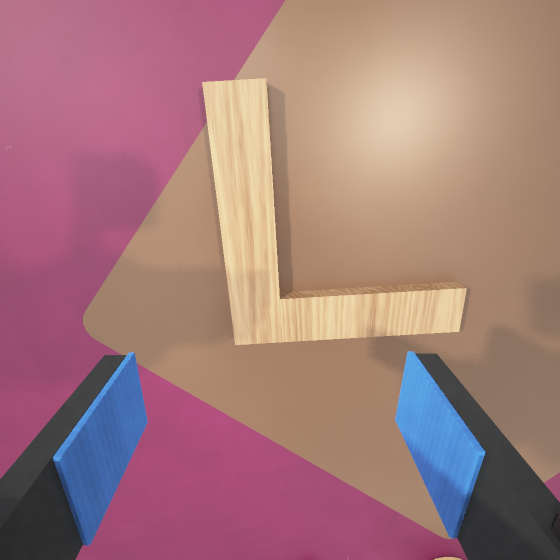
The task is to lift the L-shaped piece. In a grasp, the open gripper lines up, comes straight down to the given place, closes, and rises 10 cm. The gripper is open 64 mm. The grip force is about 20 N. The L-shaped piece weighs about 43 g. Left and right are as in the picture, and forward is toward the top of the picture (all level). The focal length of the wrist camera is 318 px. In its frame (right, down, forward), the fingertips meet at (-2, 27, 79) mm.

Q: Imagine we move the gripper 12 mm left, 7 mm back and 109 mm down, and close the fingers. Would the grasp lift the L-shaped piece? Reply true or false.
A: true

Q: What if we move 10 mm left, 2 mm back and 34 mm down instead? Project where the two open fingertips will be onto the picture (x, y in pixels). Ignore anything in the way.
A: (152, 325) and (336, 325)

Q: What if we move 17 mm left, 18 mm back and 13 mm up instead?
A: (60, 492) and (339, 488)
